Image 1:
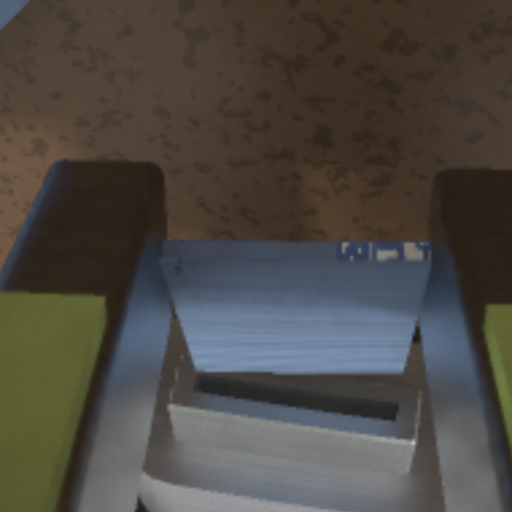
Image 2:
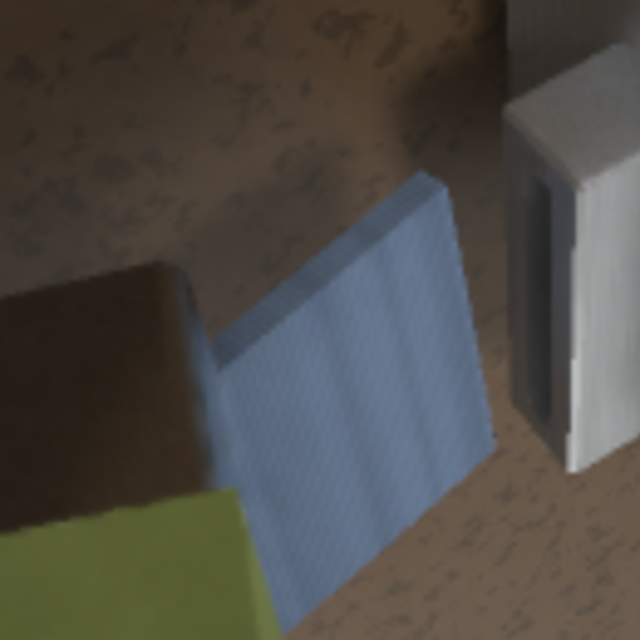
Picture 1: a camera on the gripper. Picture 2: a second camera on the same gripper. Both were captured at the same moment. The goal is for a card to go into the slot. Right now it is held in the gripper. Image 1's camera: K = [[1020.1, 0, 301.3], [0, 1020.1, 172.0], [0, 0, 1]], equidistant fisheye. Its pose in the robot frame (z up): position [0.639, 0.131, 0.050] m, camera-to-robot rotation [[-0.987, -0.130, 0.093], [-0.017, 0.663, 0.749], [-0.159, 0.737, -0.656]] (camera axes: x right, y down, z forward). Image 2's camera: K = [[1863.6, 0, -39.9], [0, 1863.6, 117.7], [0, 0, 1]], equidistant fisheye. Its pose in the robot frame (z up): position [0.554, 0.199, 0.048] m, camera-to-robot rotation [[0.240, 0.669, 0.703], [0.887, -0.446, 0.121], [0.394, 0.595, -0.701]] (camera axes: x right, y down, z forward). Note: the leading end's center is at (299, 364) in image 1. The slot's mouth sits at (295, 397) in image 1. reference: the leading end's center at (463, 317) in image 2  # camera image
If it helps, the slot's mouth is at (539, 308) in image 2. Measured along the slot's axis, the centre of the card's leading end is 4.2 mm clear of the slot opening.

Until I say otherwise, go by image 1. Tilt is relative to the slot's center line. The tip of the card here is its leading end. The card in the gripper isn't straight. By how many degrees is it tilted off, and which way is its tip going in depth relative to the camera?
13°, tip away from the camera
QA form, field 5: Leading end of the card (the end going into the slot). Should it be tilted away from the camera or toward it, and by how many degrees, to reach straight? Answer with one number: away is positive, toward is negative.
-13°
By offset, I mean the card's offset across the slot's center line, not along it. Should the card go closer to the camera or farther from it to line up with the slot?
Closer
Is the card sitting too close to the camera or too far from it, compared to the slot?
Too far
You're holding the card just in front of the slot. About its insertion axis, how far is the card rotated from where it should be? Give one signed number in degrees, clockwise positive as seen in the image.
-8°
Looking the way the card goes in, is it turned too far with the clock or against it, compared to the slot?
Against it
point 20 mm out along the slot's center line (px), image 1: (298, 303)
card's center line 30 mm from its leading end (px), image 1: (295, 260)
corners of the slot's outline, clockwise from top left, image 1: (197, 372), (399, 402), (396, 421), (192, 391)
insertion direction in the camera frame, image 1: [-0.02, 0.66, 0.75]
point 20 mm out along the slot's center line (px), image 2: (257, 468)
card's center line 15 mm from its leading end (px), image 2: (284, 470)
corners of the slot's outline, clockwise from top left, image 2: (524, 163), (551, 192), (549, 431), (527, 404)
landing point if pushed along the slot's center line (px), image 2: (519, 284)
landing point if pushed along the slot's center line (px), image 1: (299, 382)
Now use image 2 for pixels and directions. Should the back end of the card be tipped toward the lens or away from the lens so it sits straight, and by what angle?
Away from the lens, 7°
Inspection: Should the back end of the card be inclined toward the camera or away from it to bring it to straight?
The back end should be inclined 7° away from the camera.
